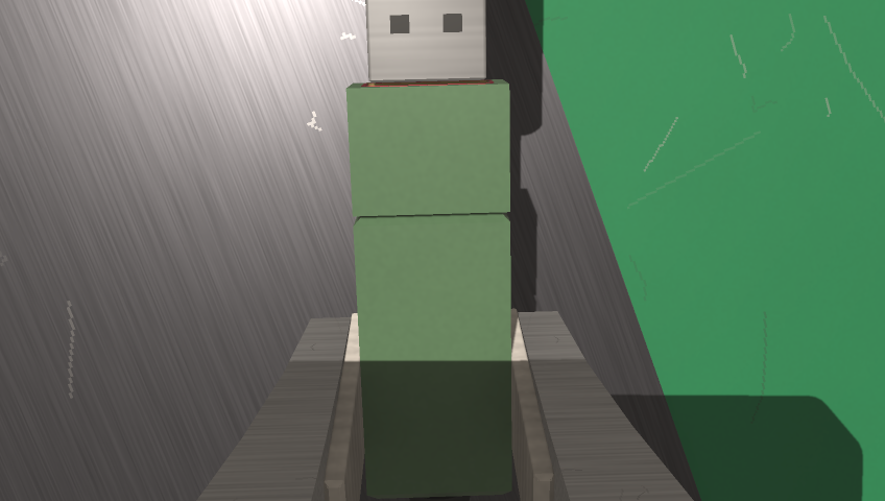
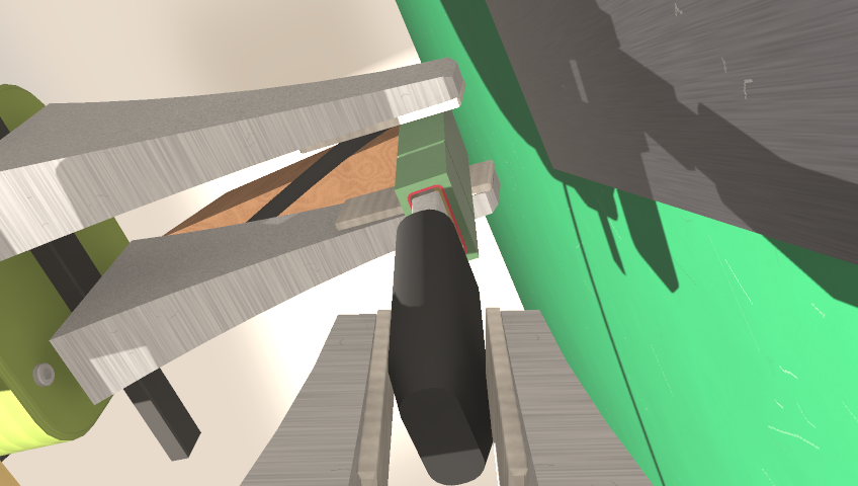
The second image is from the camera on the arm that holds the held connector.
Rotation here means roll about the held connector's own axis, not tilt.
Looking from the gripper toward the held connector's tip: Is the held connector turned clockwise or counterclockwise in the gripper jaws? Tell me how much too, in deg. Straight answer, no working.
counterclockwise, 19°
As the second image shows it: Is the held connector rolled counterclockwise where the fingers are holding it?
yes
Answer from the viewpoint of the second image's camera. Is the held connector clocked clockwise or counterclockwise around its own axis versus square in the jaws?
counterclockwise
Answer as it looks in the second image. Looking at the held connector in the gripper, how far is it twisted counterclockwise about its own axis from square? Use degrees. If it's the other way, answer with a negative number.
+19
